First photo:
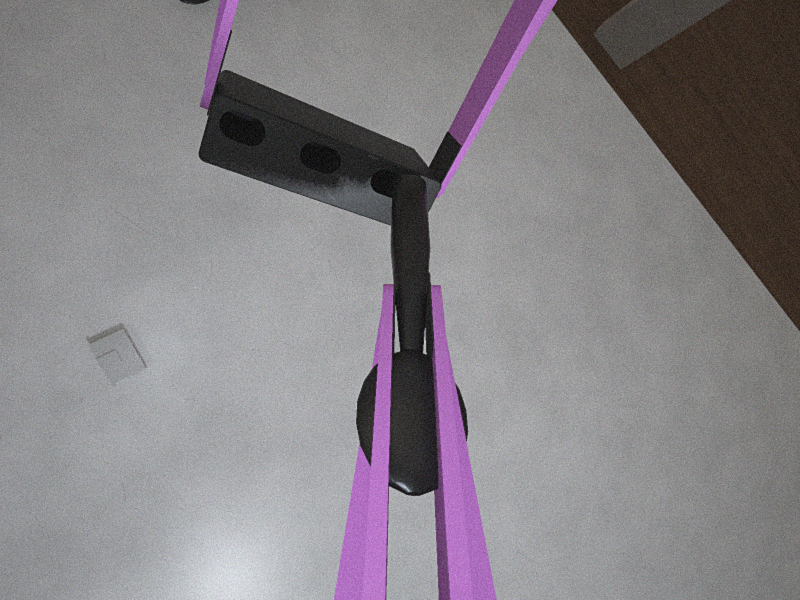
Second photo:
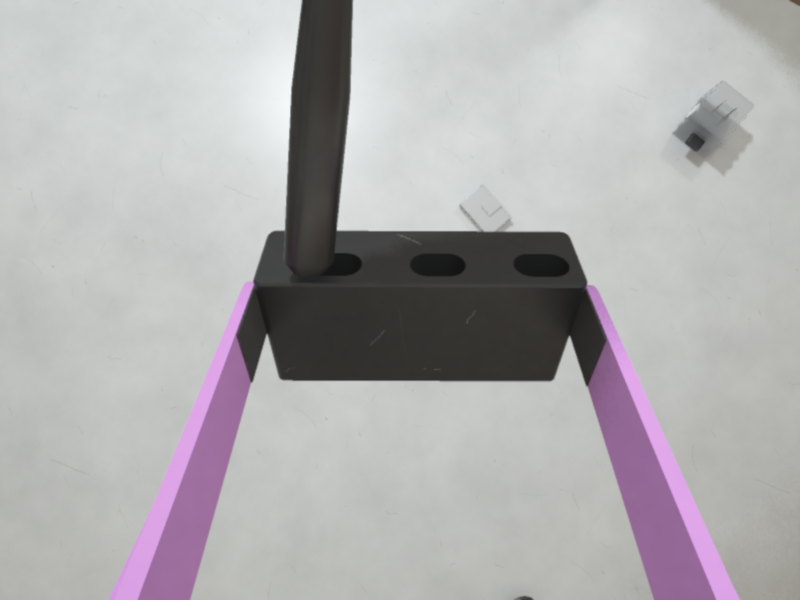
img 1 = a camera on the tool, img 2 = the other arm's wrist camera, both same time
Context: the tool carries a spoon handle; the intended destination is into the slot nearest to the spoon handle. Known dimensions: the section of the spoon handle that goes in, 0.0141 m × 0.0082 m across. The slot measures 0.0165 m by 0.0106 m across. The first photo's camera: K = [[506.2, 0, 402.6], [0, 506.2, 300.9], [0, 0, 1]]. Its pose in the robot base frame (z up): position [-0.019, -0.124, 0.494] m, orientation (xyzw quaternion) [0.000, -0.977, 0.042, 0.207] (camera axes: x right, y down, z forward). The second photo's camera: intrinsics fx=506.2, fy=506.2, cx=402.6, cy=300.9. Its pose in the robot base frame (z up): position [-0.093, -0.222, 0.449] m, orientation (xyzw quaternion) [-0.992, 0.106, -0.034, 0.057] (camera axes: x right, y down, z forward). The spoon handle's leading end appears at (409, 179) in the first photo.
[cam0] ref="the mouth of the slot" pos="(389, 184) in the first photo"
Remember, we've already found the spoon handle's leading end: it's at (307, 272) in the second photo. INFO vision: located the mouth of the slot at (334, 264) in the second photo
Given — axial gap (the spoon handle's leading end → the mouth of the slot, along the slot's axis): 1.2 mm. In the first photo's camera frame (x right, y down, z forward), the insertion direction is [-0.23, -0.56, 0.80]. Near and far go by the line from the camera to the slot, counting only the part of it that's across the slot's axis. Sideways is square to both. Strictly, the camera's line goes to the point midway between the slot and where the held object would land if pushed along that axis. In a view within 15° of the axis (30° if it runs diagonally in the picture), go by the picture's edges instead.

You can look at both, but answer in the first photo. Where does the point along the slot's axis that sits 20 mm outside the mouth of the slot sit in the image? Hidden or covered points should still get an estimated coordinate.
(400, 203)
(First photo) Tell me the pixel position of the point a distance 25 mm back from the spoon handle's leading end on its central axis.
(409, 212)
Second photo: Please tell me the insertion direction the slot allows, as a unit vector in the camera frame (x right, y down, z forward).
[-0.01, 0.72, 0.69]
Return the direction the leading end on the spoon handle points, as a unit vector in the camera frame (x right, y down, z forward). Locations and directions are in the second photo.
[-0.16, 0.84, 0.51]
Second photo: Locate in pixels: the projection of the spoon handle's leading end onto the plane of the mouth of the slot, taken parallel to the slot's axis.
(308, 275)
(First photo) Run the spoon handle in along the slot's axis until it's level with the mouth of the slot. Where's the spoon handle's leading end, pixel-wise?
(408, 178)
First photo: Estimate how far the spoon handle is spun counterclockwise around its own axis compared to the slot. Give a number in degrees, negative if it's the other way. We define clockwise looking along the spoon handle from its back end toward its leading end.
+19
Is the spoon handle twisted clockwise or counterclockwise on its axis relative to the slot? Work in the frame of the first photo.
counterclockwise
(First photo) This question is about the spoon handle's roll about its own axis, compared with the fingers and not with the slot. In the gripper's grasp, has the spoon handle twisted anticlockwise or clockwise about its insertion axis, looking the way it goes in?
Clockwise
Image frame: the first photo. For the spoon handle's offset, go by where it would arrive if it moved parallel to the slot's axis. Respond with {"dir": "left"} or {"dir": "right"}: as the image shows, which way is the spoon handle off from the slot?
{"dir": "right"}
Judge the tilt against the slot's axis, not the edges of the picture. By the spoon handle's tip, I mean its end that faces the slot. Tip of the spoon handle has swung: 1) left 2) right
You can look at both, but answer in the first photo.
2
